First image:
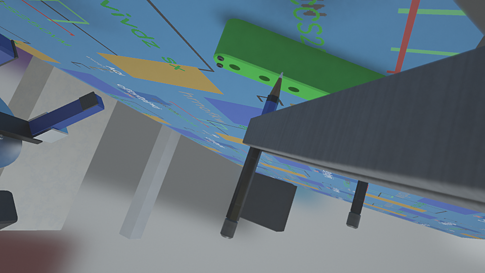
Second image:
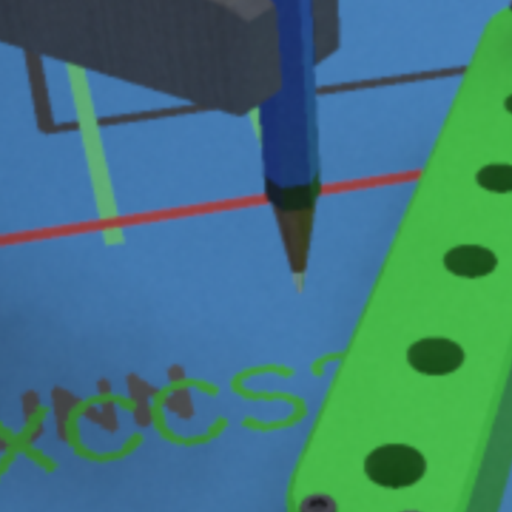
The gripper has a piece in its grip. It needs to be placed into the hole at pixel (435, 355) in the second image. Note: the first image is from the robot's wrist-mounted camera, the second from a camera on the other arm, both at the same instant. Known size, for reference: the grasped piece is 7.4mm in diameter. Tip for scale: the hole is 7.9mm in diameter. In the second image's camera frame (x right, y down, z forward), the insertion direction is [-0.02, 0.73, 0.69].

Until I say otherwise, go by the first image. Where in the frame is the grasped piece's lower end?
[282, 72]

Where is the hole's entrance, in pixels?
[264, 78]

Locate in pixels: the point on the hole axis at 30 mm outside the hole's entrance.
[250, 119]

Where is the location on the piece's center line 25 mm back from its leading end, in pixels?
[269, 110]

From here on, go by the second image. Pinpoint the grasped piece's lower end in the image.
[299, 291]

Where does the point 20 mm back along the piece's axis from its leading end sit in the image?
[292, 173]

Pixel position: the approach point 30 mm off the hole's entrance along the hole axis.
[437, 170]

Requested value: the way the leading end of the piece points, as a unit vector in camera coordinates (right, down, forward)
[-0.02, 0.72, 0.69]

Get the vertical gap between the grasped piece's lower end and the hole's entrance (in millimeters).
1.0

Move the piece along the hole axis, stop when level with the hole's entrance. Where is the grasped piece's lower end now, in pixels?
[300, 296]

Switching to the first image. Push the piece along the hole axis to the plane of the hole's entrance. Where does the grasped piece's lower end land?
[282, 70]

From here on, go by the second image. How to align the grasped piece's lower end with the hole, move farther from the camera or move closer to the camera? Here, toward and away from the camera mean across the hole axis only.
closer

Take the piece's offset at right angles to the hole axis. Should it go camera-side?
Yes.

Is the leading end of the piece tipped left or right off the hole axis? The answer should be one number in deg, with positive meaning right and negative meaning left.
0

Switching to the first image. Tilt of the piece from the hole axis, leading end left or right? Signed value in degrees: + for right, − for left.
0

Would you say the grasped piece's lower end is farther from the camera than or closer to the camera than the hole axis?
closer

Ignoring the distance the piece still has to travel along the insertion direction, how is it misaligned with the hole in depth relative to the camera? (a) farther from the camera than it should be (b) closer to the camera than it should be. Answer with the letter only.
b
